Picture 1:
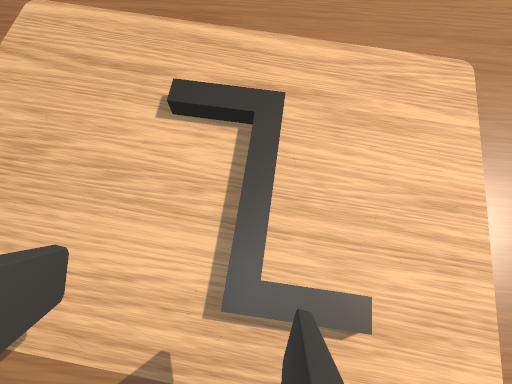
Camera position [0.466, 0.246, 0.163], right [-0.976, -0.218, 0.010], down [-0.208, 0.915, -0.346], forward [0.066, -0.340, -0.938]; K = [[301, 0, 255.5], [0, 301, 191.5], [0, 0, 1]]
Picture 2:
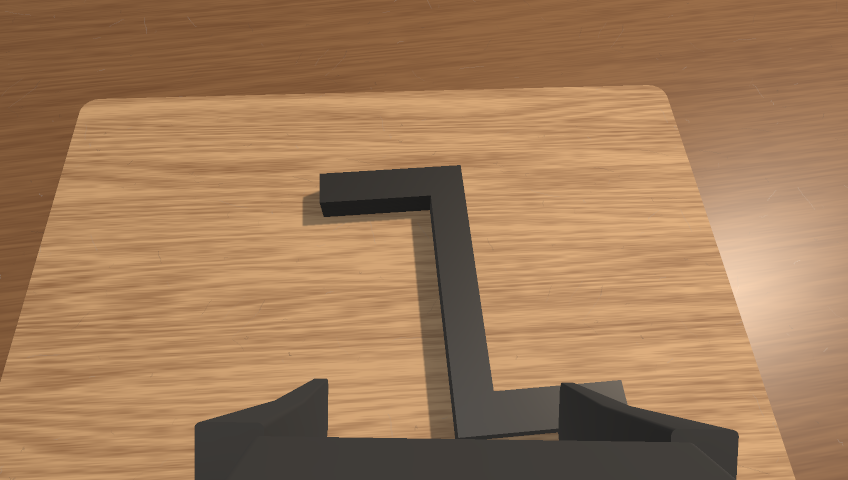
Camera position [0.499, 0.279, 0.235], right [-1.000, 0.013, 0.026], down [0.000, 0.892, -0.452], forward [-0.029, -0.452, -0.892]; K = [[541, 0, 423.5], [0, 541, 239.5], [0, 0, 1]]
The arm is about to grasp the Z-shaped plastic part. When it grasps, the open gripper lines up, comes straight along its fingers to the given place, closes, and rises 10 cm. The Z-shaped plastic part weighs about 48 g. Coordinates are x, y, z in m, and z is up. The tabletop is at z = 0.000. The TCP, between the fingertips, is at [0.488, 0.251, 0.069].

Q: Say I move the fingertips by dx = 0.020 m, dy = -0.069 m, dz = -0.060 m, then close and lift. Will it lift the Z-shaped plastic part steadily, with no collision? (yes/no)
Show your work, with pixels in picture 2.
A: Open fingertips: [311, 275] and [463, 278]
Their height above the table: 0.008 m
Way in: a finger hits the Z-shaped plastic part at [474, 302].
Answer: no
